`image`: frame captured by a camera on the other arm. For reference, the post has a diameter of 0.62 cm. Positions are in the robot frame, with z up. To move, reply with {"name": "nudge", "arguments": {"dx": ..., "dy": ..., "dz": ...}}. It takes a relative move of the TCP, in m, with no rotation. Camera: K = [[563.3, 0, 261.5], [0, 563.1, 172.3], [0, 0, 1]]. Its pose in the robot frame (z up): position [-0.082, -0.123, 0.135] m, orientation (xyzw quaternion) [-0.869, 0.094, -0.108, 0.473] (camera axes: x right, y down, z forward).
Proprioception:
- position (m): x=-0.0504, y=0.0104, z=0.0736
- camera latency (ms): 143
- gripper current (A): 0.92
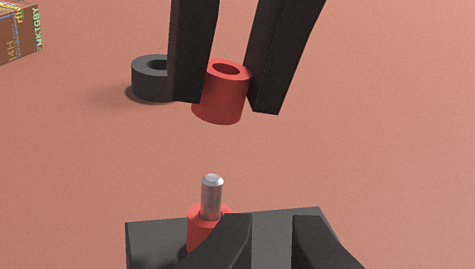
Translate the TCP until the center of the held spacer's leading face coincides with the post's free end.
{"name": "nudge", "arguments": {"dx": 0.0000, "dy": -0.0012, "dz": -0.0198}}
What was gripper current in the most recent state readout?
0.92 A
